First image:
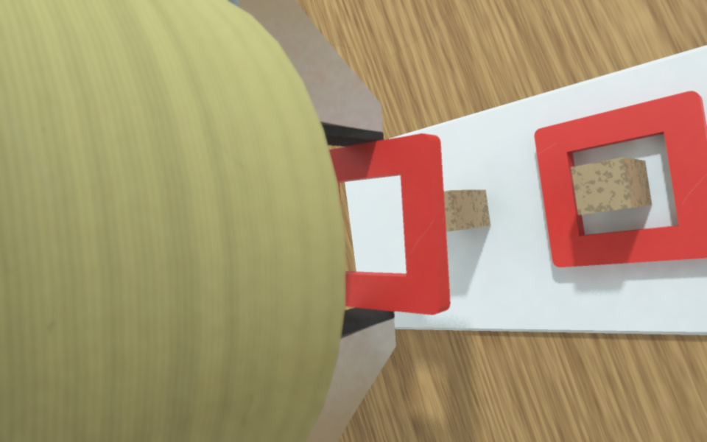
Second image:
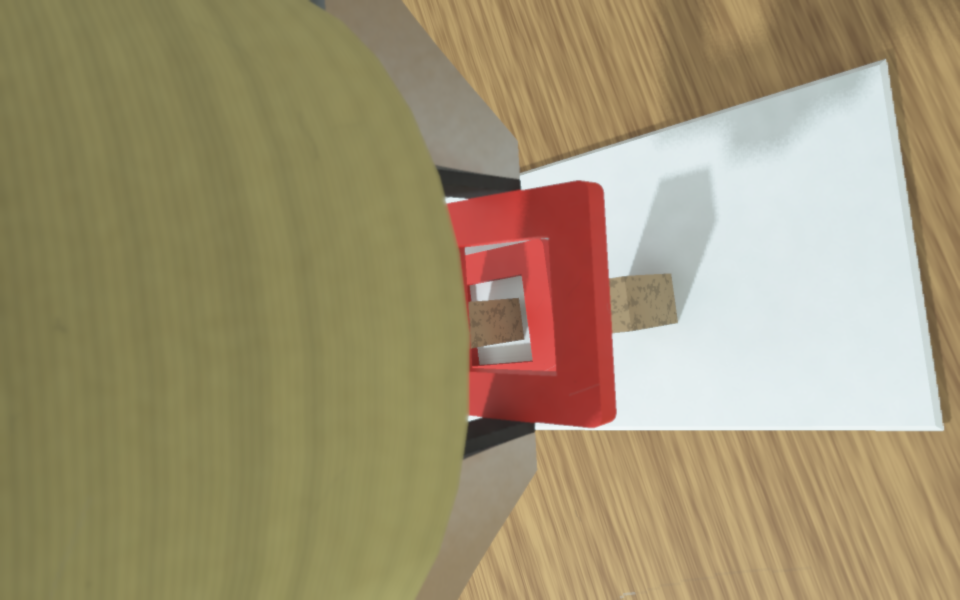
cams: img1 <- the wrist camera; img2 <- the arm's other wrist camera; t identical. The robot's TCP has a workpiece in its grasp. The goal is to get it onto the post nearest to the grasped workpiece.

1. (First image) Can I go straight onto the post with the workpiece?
Not yet. Turn the workpiece 5 degrees counterclockwise, as seen from its rear end. Then push it straight on.
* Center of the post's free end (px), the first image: (435, 212)
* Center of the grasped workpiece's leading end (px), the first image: (376, 225)
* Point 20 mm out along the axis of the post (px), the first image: (393, 216)
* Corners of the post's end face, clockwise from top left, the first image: (416, 196), (450, 190), (456, 230), (422, 234)
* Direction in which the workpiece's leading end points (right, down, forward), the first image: [0.66, -0.05, 0.75]
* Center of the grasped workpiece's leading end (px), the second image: (515, 305)
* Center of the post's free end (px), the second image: (603, 306)
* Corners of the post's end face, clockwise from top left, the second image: (577, 283), (624, 275), (631, 331), (584, 336)
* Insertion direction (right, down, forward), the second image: [0.66, -0.05, 0.75]
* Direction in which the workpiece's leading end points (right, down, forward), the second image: [0.66, -0.05, 0.75]
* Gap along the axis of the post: 27.9 mm
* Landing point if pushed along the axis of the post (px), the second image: (599, 297)
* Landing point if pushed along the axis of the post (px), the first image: (438, 219)
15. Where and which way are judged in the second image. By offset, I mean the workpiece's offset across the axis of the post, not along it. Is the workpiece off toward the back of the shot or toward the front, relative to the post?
Toward the back
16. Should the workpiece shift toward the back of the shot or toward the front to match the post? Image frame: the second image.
Toward the front
